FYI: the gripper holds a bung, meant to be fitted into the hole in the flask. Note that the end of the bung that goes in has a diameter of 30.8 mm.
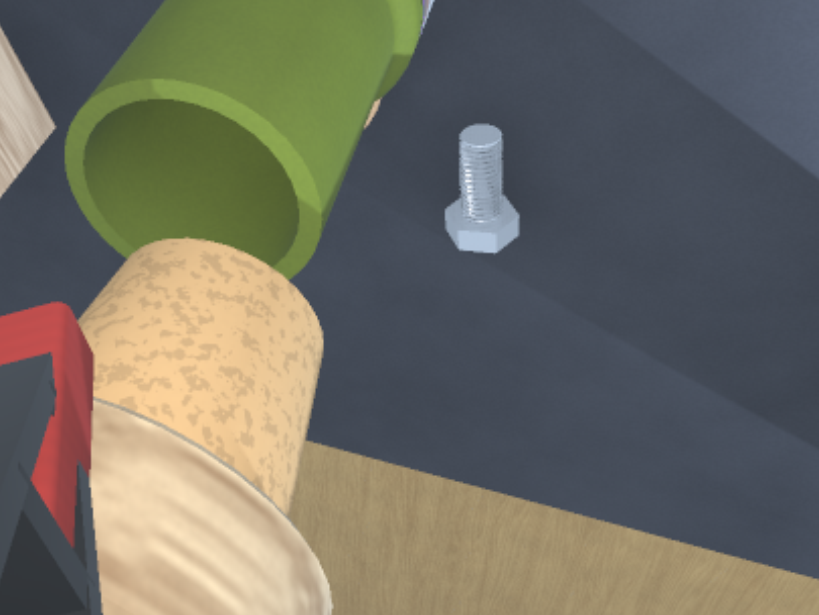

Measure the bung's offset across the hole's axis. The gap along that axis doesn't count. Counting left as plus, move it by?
10.7 mm

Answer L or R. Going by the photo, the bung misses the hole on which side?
R

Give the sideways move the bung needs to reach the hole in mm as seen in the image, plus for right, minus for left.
-10.7 mm
